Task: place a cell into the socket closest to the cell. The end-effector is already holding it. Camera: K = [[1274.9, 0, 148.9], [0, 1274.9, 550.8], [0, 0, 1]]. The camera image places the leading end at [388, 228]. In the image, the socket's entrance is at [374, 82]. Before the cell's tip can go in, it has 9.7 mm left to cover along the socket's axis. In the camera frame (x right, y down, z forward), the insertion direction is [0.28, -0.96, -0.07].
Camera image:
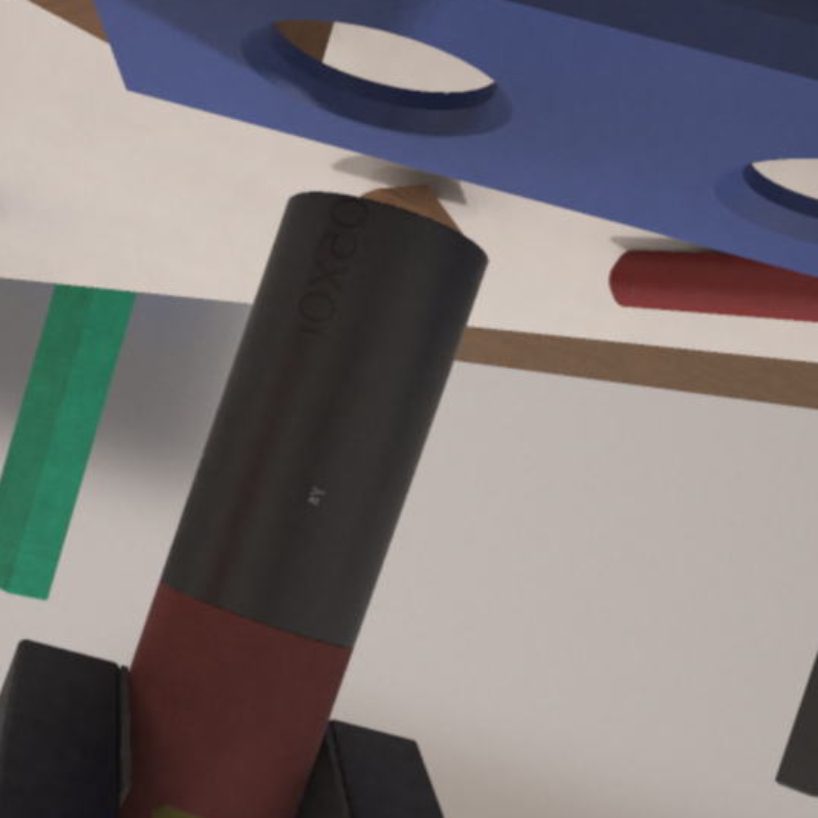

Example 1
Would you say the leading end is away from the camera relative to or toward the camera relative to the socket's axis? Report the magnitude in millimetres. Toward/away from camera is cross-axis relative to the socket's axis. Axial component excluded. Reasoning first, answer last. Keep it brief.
Leading end at [388, 228], socket at [374, 82]
Gap along the axis ≈ 9.7 mm
Pushed straight in, it lands at [421, 120]
Its miss has a component of 24.6 px away from the camera
Scale that way ≈ 3.83 px/mm
Offset = 24.6 / 3.83 = 6.4 mm
So: Away, 6.4 mm
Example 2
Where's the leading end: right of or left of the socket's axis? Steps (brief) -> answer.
Leading end at [388, 228], socket at [374, 82]
Gap along the axis ≈ 9.7 mm
Pushed straight in, it lands at [421, 120]
Its miss has a component of 55.7 px right
Scale that way ≈ 11.86 px/mm
Offset = 55.7 / 11.86 = 4.7 mm
So: Right
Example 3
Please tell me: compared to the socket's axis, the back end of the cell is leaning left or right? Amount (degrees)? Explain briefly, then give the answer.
Leading end at [388, 228]
50 mm back along its center line: [204, 763]
If it were straight, that would be at [224, 769]
The difference has a component of 20.8 px left
At about 11.17 px/mm, that's 20.8 / 11.17 = 1.9 mm
Its back end leans asin(1.9 / 50) = 2° that way, so its leading end points right
So: Left, 2 deg
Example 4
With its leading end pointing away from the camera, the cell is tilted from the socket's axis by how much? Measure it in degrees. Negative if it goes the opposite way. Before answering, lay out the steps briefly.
If it were straight, the cell would be seen about 77° from end-on
It's seen about 77° from end-on
Its back end leans 77 - 77 = 0°
So: 0
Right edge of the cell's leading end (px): [488, 260]
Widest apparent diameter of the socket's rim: 236 px
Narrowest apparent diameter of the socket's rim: 79 px
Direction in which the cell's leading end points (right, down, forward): [0.32, -0.95, -0.06]
